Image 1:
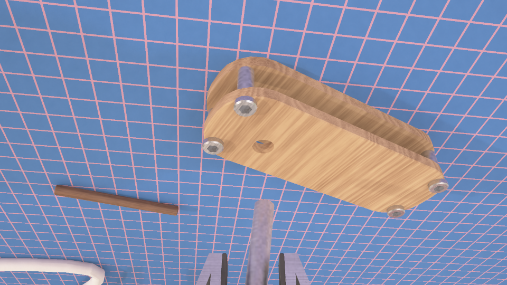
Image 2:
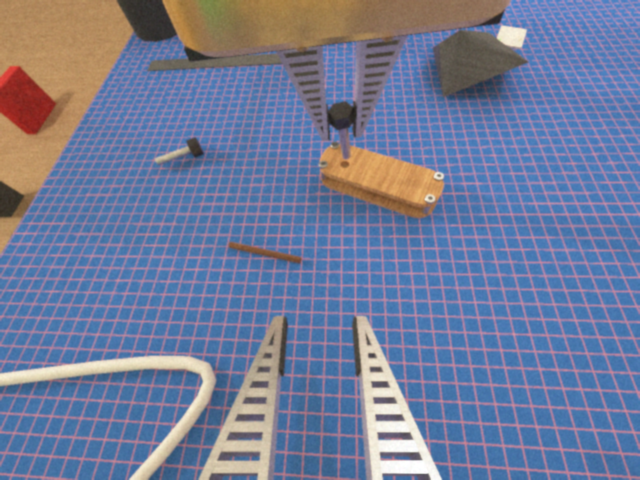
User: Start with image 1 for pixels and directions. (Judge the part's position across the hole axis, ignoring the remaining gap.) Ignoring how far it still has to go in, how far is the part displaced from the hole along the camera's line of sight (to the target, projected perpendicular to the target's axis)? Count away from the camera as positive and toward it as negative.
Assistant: +7.6 mm
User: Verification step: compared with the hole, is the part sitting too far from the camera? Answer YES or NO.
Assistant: YES
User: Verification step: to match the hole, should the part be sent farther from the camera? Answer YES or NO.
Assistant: NO
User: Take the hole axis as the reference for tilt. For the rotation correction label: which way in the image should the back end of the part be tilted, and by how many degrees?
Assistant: Right, 6°
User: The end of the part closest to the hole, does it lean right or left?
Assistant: It leans right.
